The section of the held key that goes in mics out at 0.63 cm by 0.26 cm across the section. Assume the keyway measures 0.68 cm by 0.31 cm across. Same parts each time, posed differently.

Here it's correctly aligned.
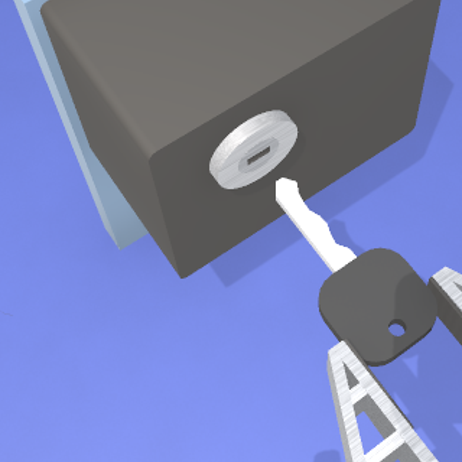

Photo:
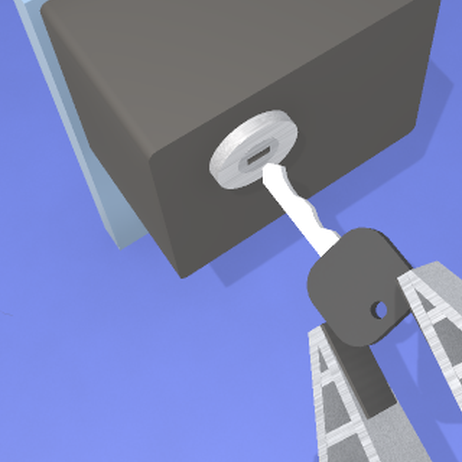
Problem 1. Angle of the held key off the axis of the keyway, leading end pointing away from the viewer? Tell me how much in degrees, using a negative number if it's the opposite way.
0.0
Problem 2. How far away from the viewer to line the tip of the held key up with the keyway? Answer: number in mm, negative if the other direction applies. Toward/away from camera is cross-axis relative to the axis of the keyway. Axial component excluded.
-1.8
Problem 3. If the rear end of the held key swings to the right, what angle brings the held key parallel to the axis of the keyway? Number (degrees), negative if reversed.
0.0
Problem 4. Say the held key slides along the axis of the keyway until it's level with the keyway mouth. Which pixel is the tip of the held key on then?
[260, 157]

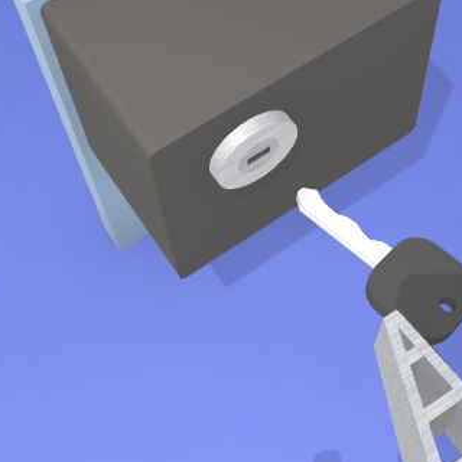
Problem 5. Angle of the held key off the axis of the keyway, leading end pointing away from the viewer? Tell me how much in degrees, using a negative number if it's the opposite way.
-4.0
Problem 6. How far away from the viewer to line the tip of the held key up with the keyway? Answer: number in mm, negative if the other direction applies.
-8.4
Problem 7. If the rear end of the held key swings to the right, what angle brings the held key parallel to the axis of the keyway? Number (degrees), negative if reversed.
-12.7
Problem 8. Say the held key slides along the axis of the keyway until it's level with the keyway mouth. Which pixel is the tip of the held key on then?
[273, 161]

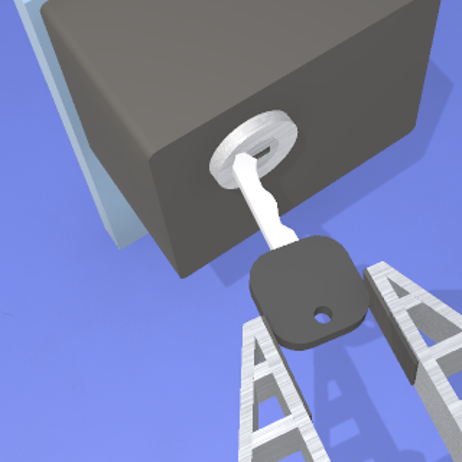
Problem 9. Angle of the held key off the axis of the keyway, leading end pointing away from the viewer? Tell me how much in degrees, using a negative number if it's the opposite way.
6.8
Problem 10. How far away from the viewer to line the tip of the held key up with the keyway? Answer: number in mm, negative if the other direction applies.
7.2
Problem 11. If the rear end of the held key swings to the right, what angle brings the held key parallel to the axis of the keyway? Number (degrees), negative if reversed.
9.1
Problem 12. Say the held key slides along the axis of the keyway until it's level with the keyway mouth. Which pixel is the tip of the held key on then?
[238, 155]

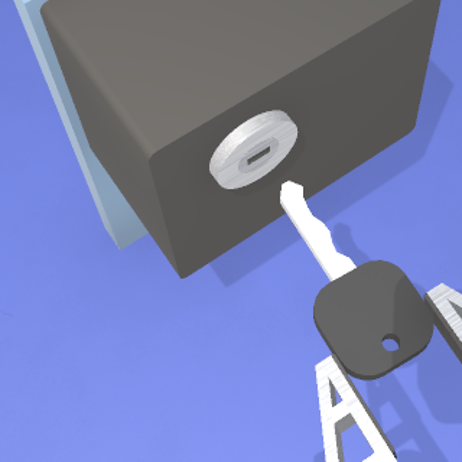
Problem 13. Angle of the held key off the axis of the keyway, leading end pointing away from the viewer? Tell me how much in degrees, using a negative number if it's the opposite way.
1.4
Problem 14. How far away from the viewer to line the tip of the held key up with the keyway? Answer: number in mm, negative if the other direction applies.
2.1
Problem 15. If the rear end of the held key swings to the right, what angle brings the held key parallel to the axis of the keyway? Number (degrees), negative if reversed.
4.7
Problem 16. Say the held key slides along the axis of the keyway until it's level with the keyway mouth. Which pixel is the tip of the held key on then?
[258, 151]

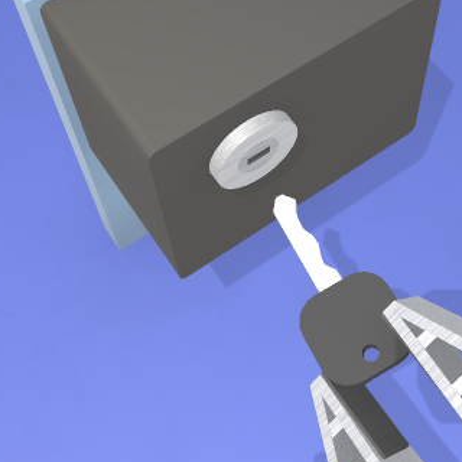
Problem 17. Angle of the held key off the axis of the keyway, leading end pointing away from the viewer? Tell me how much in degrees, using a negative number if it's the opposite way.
2.9
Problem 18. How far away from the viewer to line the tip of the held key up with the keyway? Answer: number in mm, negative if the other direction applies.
-9.3
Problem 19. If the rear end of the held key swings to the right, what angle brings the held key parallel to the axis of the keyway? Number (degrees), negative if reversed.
7.0
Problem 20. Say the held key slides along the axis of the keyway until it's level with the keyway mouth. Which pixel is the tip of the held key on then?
[260, 173]

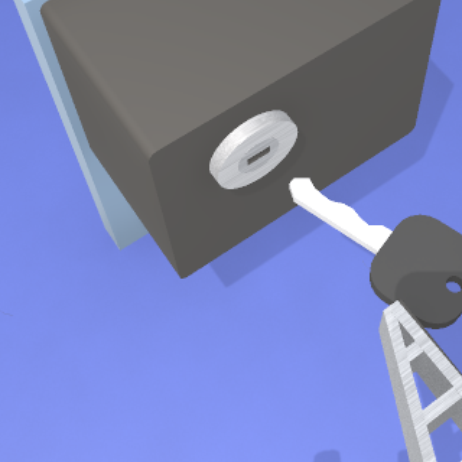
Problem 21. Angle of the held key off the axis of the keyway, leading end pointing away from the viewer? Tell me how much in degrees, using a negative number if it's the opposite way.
-4.9
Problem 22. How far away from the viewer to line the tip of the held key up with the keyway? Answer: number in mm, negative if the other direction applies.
0.0
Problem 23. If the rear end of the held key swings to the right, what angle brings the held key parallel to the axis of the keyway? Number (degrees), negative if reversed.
-18.0
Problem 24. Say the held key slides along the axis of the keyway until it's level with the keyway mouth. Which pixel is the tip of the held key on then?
[265, 150]

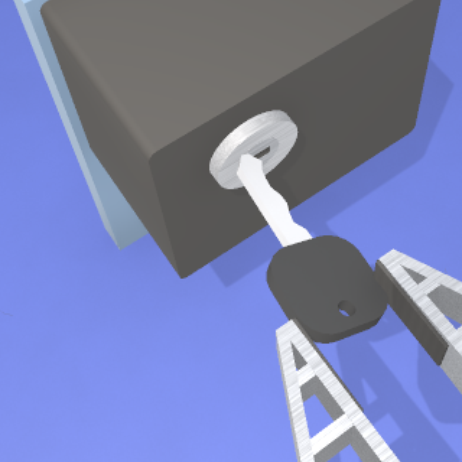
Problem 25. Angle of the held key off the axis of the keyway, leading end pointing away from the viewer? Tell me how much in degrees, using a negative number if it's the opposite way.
6.0
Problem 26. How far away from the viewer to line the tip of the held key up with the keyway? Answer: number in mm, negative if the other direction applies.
9.5
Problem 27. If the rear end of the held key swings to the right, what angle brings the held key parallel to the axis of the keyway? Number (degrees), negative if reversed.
4.2
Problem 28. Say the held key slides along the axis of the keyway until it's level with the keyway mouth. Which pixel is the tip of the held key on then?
[237, 151]
